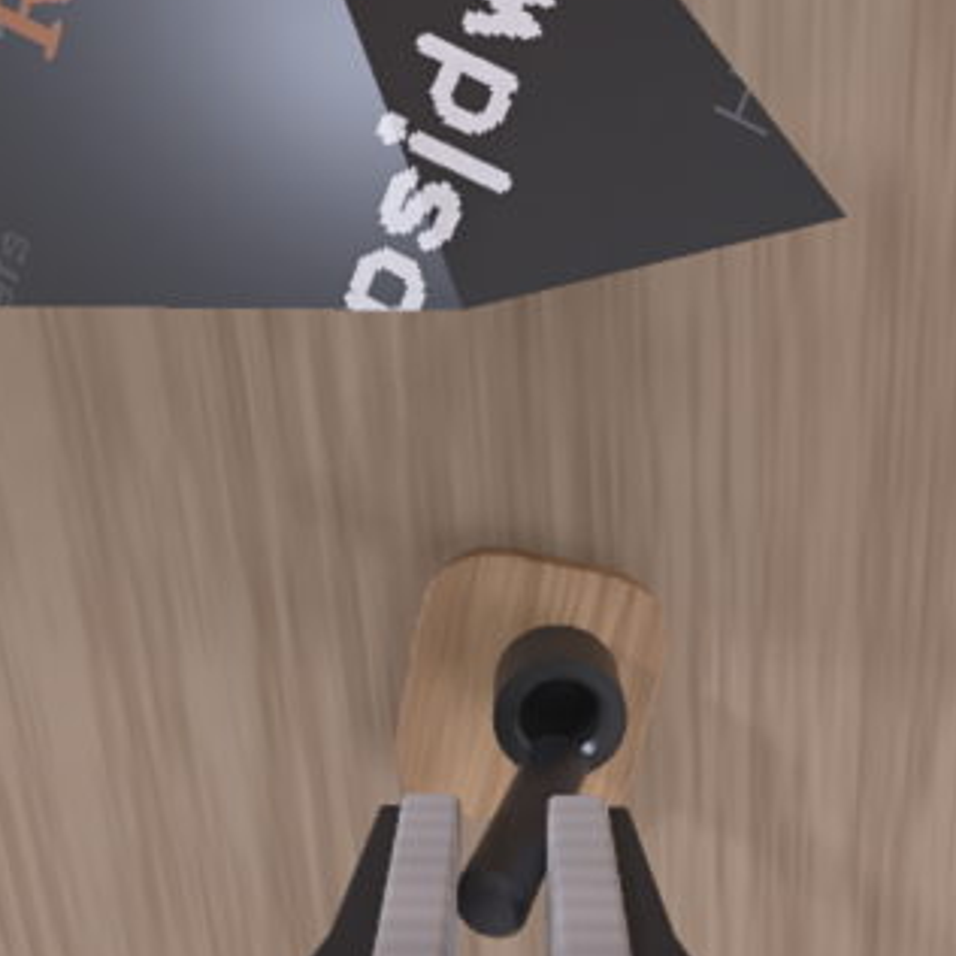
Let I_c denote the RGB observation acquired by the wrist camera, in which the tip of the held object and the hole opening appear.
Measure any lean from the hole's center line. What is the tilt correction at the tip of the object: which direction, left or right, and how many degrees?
Left, 16°
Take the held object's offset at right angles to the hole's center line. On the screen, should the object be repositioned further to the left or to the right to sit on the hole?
It should be repositioned further to the right.
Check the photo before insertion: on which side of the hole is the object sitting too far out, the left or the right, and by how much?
The left, 0.6 mm
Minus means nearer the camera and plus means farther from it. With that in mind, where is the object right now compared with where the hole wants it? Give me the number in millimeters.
+4.1 mm
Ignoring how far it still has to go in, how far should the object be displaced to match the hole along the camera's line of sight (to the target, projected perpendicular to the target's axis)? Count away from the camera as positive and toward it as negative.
-4.1 mm
